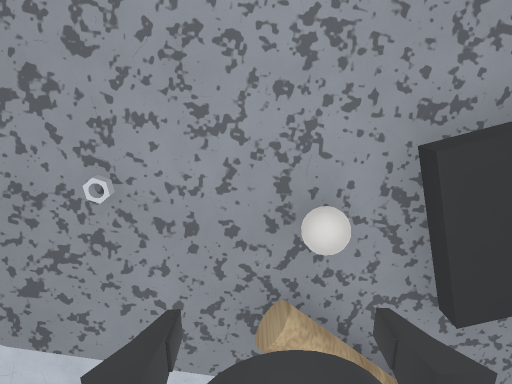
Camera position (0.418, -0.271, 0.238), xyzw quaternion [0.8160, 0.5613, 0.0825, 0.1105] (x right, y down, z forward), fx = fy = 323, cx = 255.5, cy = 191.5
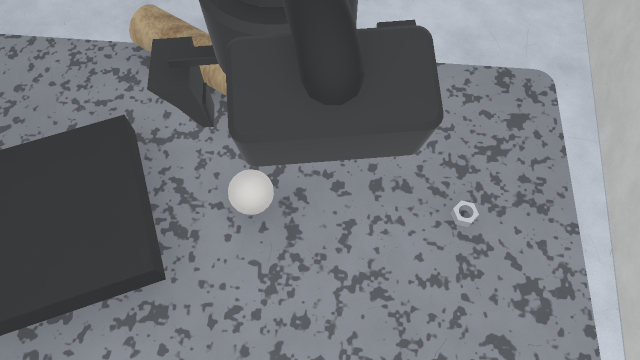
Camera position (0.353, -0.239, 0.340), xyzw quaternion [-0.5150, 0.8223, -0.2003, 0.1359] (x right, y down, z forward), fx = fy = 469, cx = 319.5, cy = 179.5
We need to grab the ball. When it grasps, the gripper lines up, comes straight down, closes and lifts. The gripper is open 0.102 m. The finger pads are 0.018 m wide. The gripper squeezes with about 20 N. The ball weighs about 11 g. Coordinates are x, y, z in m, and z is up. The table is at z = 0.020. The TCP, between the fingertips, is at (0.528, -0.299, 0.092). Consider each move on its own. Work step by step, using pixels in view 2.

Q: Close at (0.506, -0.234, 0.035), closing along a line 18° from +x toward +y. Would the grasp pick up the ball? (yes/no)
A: Open fingertips: (186, 168) and (275, 262)
Their height above the table: 0.015 m
Way in: clear.
The fingers overlap it by 0.011 m from their tips.
They only catch its edge, so the first finger pushes it aside.
Answer: no

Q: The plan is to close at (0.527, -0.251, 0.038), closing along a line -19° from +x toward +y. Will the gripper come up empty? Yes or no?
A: Open fingertips: (237, 122) and (241, 244)
Their height above the table: 0.018 m
Way in: clear.
The fingers overlap it by 0.014 m from their tips.
Width at the pads: 0.031 m
Once gripped, the pads press on it about 10° from head-on.
Weight: about 11 g
Center of mass: (251, 192), 0.007 m horizontally from the middle of where it's gripped
The pads can hold that.
Answer: No
